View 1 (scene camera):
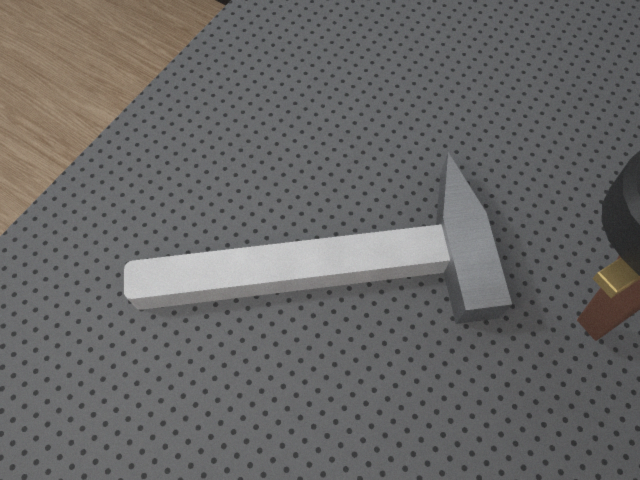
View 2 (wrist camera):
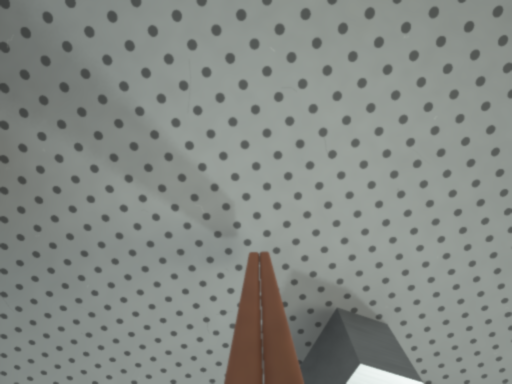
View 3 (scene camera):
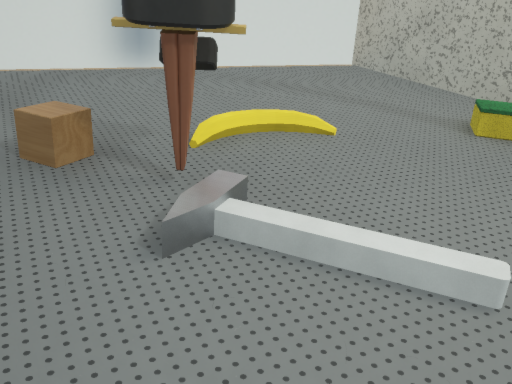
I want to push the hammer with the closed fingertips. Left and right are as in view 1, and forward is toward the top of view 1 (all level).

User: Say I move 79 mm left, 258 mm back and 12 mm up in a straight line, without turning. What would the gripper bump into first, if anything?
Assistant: Nothing
